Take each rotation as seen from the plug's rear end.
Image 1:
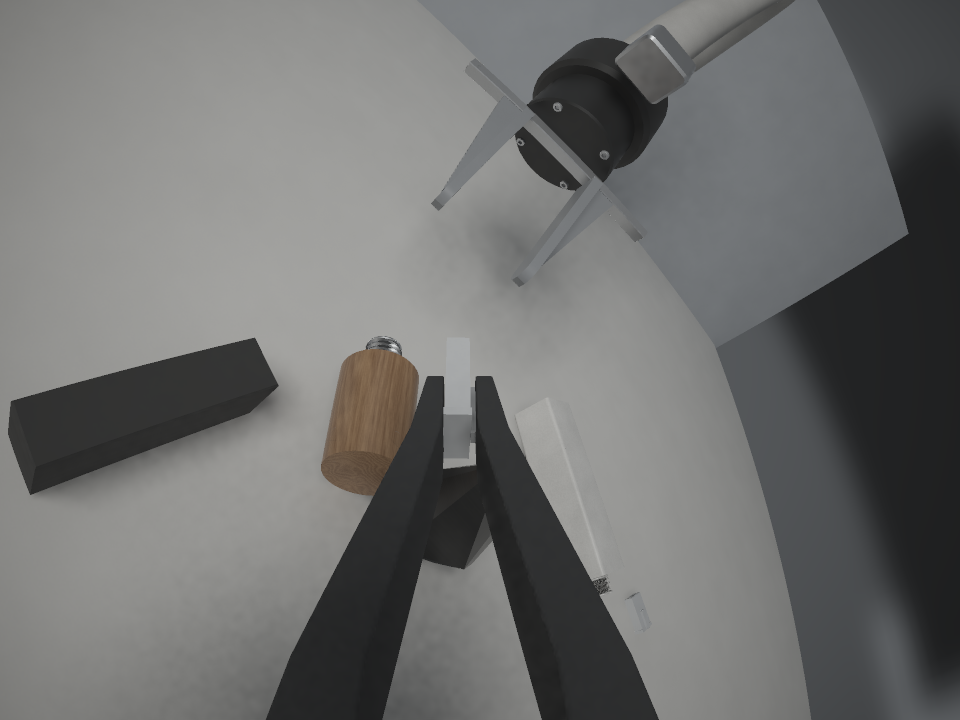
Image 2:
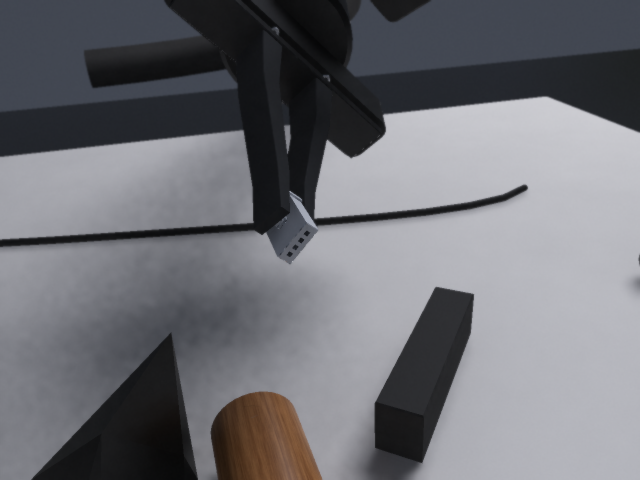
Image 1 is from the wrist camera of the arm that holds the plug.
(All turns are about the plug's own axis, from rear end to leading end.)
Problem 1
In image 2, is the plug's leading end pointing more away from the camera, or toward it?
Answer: Toward
